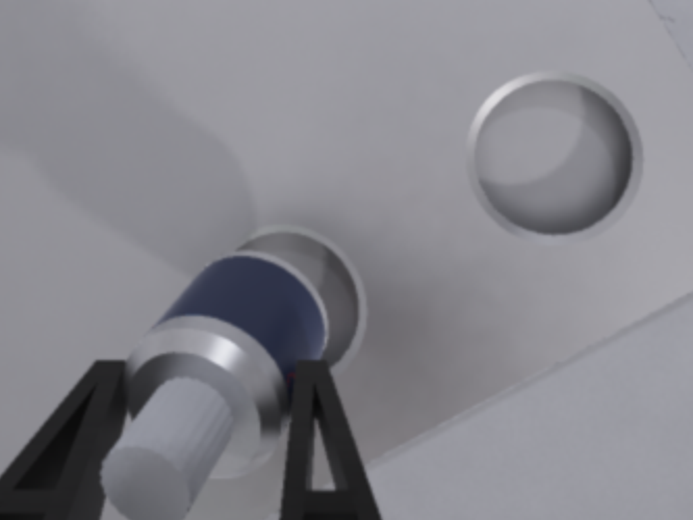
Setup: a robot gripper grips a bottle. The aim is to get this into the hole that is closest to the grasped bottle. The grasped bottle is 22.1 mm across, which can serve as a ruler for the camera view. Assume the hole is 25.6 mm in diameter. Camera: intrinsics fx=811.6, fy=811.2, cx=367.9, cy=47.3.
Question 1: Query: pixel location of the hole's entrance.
(283, 308)
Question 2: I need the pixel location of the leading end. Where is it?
(262, 310)
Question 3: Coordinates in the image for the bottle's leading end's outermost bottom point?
(268, 361)
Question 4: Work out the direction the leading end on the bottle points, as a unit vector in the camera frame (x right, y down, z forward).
[0.24, -0.25, 0.94]
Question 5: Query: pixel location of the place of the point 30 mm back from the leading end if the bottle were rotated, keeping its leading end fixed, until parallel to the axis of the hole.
(197, 387)
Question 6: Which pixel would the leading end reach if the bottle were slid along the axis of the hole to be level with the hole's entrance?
(283, 286)
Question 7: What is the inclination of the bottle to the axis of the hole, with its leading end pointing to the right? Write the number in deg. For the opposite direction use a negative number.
7
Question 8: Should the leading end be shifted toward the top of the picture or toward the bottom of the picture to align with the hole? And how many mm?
down, 3.8 mm
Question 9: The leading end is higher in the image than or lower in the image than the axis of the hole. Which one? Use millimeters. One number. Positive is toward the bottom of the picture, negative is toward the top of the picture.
-3.8
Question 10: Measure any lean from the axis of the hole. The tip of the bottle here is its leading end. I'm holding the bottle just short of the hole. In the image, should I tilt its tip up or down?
Down
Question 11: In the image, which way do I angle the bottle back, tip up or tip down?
Tip down
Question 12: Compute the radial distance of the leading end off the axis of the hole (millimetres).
3.8 mm
